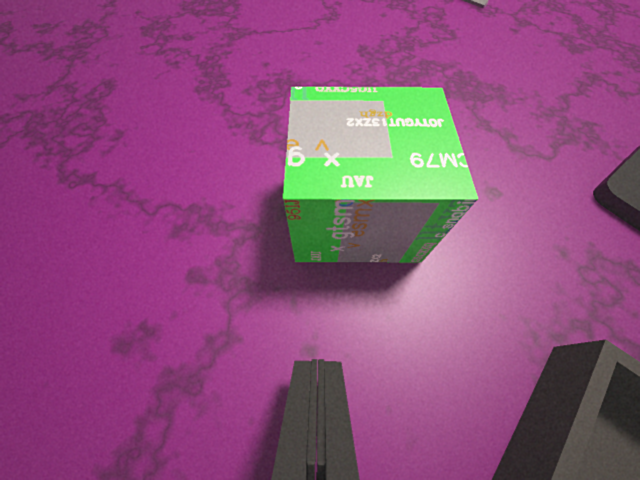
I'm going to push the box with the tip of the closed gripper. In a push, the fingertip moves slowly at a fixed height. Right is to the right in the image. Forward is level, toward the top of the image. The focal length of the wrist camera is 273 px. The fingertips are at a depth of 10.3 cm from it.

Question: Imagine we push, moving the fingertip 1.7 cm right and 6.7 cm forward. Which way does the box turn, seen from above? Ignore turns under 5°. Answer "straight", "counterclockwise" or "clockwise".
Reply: straight

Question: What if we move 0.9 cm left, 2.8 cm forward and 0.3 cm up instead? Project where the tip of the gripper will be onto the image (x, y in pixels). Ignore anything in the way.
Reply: (296, 298)

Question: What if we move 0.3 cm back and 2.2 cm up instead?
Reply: (317, 383)

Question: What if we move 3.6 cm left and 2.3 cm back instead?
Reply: (210, 450)
